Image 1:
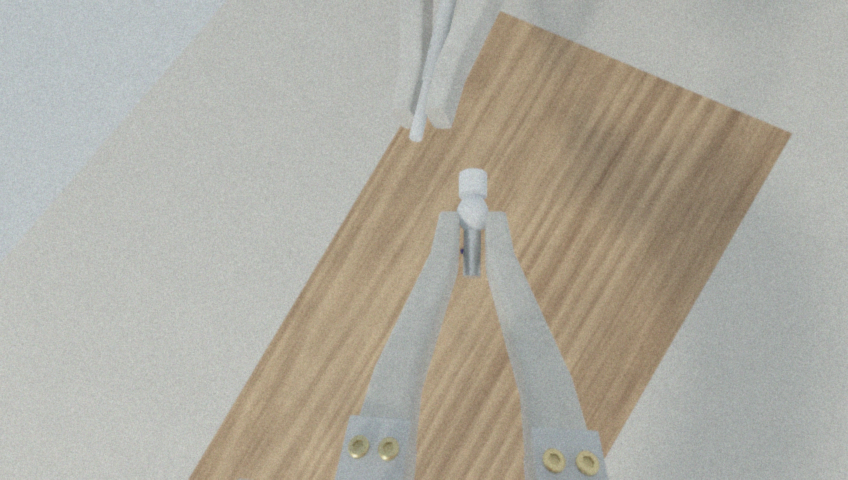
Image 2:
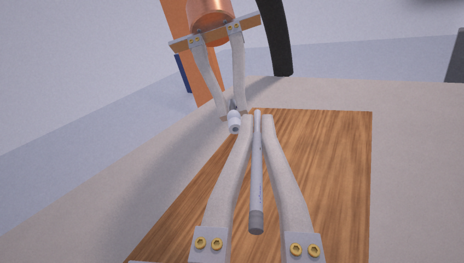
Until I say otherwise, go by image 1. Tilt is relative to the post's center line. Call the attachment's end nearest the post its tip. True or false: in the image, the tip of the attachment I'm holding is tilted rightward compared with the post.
False

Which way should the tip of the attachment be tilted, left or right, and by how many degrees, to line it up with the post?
Right, 9 degrees

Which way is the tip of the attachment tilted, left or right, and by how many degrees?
Left, 9 degrees

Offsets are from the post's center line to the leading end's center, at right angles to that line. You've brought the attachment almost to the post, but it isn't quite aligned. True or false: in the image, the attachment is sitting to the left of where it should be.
False

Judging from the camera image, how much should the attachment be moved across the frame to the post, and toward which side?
30.0 mm toward the left

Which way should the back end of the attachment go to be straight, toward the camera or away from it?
Away from the camera, by 2°.

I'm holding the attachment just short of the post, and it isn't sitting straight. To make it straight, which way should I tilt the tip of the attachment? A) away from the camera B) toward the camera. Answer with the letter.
B

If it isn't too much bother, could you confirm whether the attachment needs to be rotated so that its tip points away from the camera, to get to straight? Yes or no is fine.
No

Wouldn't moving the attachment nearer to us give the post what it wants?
Yes
